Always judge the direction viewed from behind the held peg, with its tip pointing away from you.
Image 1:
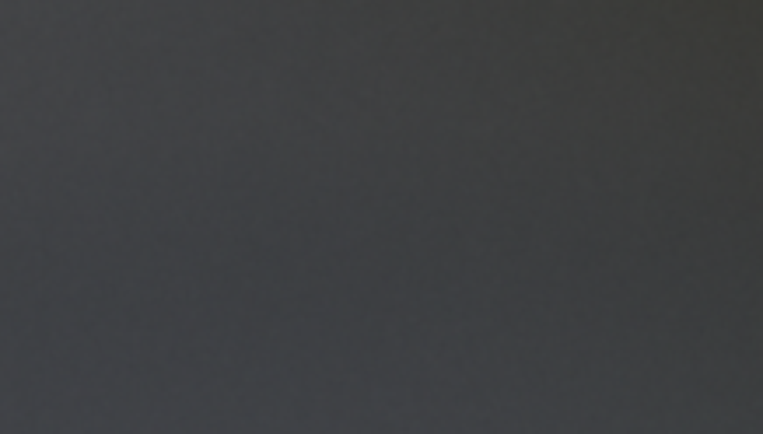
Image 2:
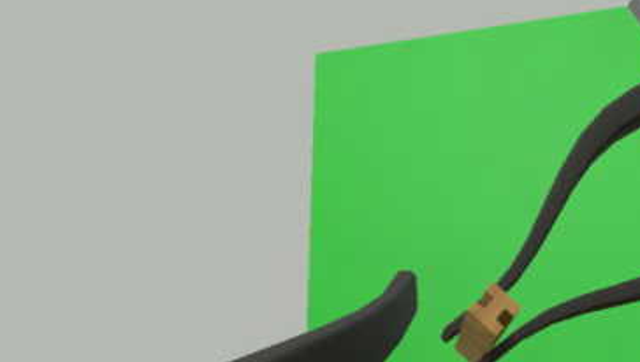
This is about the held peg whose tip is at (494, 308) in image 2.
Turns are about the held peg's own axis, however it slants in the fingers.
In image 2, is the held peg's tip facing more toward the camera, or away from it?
toward
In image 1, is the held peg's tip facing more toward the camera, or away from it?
away
